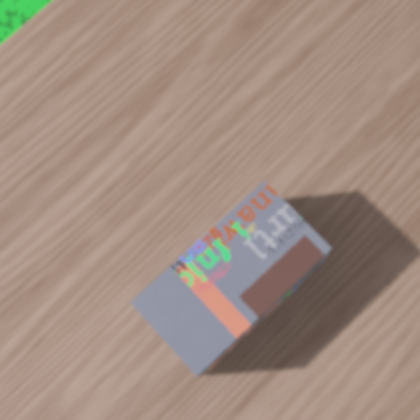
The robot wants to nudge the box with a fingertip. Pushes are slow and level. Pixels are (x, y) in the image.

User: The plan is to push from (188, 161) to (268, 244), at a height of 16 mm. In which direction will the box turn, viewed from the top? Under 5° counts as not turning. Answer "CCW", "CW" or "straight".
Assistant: CW
